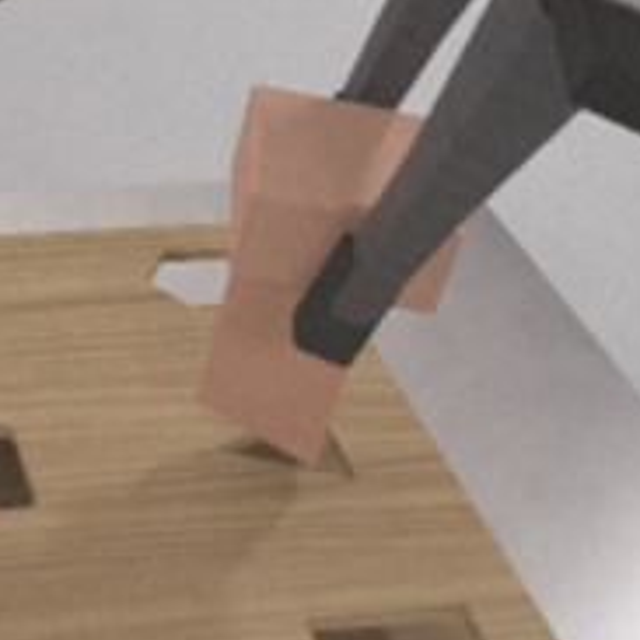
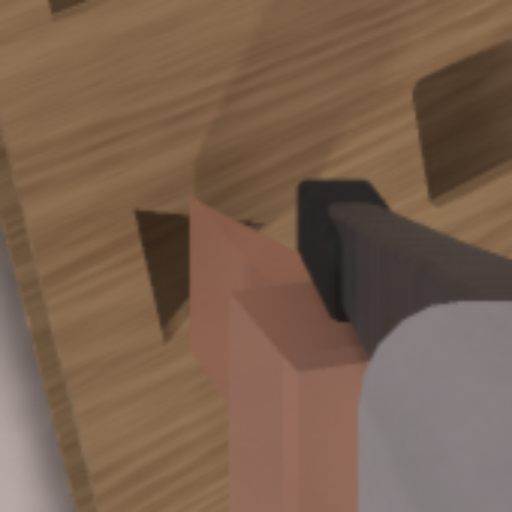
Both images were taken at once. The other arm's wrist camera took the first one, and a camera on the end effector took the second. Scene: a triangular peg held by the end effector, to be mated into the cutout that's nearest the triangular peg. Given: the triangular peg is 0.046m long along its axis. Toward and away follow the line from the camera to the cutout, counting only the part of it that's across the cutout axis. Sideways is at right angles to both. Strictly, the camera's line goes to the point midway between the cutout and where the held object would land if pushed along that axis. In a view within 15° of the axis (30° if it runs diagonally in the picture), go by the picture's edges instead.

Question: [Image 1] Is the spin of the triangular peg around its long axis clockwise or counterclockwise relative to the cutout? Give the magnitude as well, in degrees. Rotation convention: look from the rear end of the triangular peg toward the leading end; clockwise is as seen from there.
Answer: 15° clockwise

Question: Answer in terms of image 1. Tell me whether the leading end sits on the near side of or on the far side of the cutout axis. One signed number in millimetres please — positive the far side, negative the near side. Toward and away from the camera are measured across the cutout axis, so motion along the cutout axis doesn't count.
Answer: -1.2

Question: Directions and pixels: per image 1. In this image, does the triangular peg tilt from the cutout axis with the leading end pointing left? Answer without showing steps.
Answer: yes

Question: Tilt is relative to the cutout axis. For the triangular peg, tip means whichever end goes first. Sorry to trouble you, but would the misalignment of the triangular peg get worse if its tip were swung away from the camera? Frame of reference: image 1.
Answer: Yes

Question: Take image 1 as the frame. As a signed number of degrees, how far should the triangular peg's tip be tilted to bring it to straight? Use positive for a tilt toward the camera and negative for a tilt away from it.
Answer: +5°

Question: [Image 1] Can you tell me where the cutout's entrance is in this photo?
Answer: (296, 443)

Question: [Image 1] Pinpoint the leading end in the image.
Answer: (274, 416)

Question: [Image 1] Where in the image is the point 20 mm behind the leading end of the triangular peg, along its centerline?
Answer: (307, 307)

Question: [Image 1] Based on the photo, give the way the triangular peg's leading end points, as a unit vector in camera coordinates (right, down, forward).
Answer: [-0.17, 0.74, 0.65]

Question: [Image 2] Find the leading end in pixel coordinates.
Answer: (231, 268)

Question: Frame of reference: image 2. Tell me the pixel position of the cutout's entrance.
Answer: (189, 259)

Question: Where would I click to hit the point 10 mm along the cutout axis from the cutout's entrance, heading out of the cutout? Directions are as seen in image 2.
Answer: (225, 300)

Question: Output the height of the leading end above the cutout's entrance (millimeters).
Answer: 5.0

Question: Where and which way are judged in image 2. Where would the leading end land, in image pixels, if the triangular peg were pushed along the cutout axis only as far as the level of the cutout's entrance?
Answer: (213, 249)

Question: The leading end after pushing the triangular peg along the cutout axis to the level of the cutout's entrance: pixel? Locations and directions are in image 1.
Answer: (271, 444)

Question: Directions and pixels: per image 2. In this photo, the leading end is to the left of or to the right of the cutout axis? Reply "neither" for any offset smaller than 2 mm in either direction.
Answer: right

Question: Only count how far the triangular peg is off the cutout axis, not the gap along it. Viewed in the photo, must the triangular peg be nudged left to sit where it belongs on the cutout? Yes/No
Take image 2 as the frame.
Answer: Yes
